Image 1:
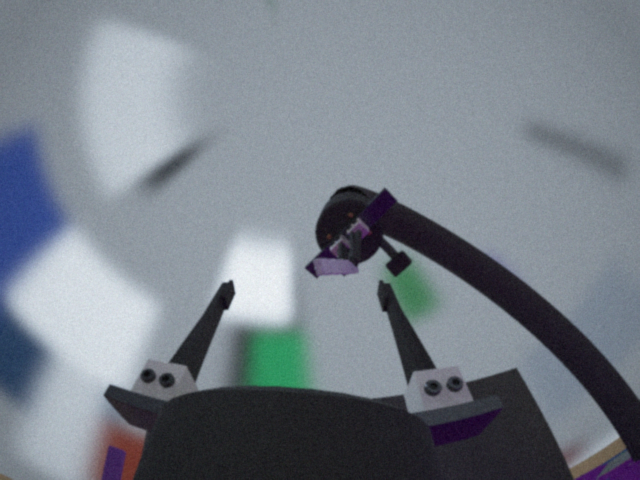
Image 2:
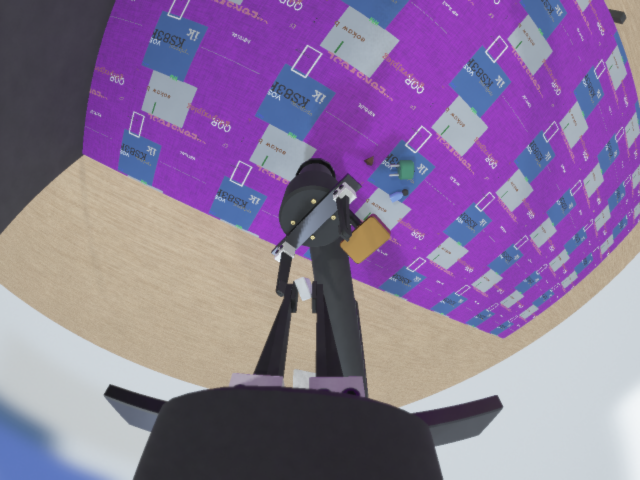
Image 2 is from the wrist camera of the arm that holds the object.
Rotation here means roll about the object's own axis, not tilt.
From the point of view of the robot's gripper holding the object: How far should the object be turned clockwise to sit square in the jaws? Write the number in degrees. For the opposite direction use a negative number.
+21.8
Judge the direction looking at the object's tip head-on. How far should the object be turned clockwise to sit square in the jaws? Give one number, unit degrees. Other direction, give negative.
-21.8
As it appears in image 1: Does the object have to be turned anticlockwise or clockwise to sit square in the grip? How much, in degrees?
Anticlockwise, 21.8°
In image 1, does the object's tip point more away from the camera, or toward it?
Toward
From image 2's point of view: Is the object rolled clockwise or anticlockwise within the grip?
Anticlockwise
